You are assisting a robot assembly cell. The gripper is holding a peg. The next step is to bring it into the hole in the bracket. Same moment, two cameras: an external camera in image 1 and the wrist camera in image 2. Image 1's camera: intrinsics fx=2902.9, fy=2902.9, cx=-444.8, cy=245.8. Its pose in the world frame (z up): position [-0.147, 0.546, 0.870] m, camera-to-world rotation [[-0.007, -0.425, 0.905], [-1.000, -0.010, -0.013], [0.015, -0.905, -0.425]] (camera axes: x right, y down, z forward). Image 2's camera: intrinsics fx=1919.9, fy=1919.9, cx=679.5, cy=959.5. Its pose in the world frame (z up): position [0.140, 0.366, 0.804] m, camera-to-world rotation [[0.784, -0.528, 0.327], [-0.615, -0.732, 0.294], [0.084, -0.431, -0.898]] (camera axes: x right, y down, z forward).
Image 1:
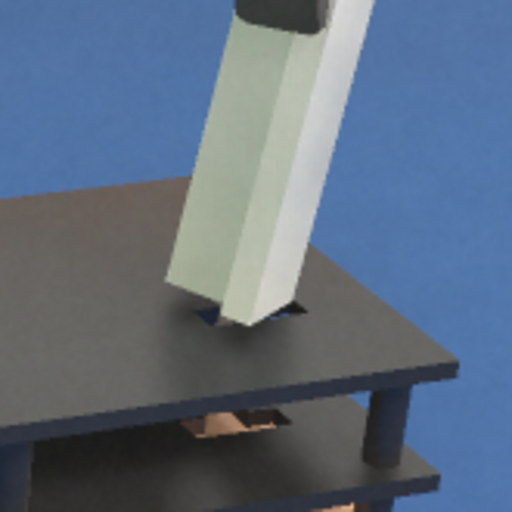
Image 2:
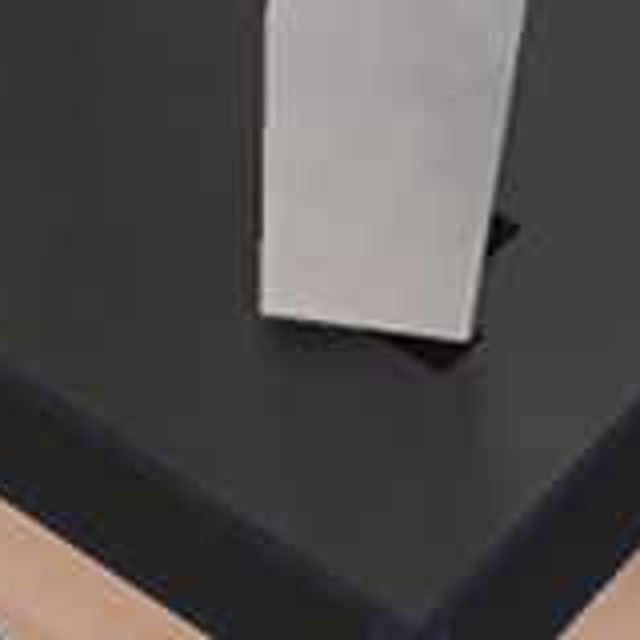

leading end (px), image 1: (222, 294)
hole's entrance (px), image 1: (232, 295)
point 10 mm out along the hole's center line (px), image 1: (241, 227)
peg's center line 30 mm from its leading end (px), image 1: (279, 79)
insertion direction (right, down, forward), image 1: [-0.01, 0.91, 0.42]
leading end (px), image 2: (371, 245)
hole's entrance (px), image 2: (424, 264)
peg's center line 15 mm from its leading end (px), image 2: (387, 77)
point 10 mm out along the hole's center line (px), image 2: (419, 148)
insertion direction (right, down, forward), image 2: [-0.08, 0.43, 0.90]
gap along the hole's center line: 2 mm
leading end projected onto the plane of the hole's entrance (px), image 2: (372, 262)
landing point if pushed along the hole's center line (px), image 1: (221, 305)

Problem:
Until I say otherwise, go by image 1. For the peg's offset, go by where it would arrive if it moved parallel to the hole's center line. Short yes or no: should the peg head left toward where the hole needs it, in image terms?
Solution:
No

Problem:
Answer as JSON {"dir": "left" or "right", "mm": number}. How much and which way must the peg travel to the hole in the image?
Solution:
{"dir": "right", "mm": 1}

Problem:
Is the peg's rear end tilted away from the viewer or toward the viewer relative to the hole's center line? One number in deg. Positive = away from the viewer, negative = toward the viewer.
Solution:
5

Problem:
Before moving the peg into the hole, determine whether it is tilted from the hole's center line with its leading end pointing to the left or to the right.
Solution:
left

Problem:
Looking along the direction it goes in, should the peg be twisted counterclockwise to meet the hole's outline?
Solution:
No.

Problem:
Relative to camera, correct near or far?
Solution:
Far

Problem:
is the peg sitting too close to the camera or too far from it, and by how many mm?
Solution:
too close to the camera, 3 mm

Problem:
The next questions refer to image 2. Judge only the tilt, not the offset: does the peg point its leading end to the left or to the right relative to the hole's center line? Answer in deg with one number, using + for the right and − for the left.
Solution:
-7

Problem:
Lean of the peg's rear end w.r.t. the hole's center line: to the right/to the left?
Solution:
right

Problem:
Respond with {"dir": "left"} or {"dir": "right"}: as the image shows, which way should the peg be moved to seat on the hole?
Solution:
{"dir": "right"}

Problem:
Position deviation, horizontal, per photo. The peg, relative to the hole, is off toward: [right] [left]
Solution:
Left
